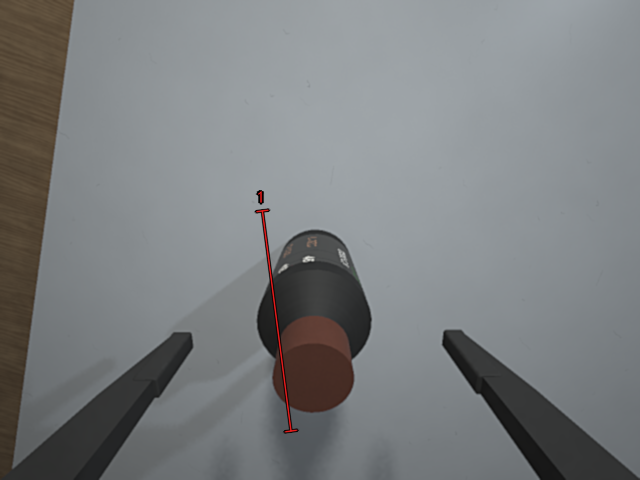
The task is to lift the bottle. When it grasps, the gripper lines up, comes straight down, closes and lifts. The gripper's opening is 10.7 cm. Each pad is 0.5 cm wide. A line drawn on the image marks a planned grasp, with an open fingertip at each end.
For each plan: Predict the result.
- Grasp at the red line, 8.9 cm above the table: It slips out of the fingers as they lift.
